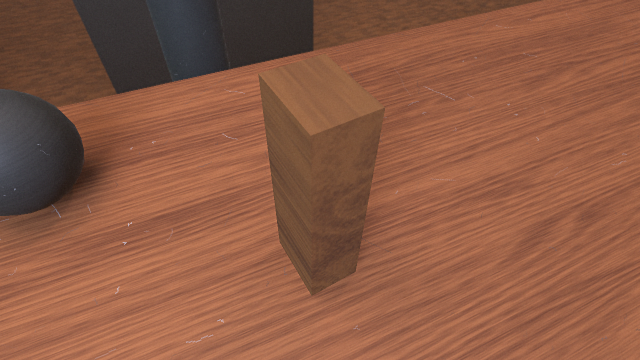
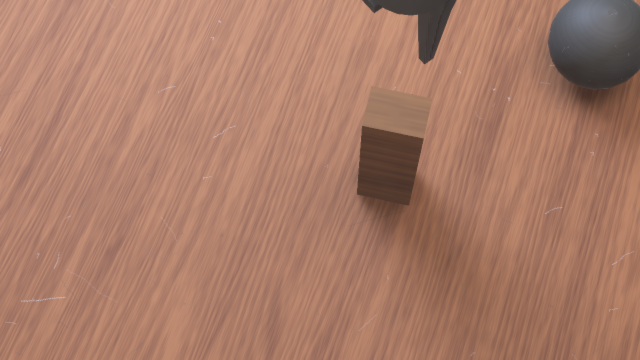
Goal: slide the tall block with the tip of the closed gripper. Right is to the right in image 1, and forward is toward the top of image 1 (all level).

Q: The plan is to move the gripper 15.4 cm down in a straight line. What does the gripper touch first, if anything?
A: The tall block
